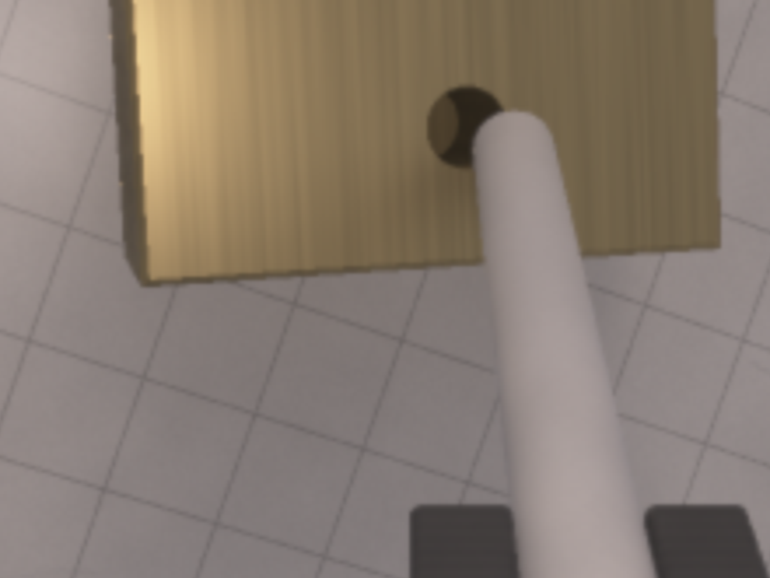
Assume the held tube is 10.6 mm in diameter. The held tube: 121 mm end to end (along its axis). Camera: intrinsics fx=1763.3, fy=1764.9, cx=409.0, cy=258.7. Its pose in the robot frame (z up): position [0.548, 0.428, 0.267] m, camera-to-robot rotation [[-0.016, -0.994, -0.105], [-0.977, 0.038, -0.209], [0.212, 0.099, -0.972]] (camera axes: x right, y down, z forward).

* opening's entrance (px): (466, 127)
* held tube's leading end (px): (513, 149)
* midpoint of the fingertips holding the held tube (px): (577, 541)
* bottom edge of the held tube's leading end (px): (512, 187)
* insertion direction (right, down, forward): [-0.21, -0.10, 0.97]
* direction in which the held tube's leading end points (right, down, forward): [0.00, -0.38, 0.92]
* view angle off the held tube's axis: 19.1°
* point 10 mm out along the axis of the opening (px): (486, 129)
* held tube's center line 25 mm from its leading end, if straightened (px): (570, 158)
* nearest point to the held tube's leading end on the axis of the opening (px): (470, 128)
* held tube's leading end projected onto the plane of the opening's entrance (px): (509, 149)
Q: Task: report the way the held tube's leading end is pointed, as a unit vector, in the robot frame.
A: [0.28, -0.21, -0.94]
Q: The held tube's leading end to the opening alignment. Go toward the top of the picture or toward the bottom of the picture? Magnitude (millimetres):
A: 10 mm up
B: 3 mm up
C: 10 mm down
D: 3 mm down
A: B
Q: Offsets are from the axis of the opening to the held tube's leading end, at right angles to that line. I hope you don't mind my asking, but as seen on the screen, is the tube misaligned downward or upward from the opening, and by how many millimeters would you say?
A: Downward, 3 mm
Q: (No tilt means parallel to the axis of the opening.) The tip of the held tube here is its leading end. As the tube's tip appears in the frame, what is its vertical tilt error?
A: Tip tilted up
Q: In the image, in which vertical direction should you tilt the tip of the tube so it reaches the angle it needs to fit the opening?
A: Down
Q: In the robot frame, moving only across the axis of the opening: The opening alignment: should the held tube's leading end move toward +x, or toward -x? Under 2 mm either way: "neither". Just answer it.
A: +x
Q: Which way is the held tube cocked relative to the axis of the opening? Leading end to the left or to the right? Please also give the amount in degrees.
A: 11.7° right
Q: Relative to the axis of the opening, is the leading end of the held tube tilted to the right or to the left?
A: right
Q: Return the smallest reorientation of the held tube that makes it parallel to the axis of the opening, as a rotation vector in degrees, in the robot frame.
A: [12, 16, 0]
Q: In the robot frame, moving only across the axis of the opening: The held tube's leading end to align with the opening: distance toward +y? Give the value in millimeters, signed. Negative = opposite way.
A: 6
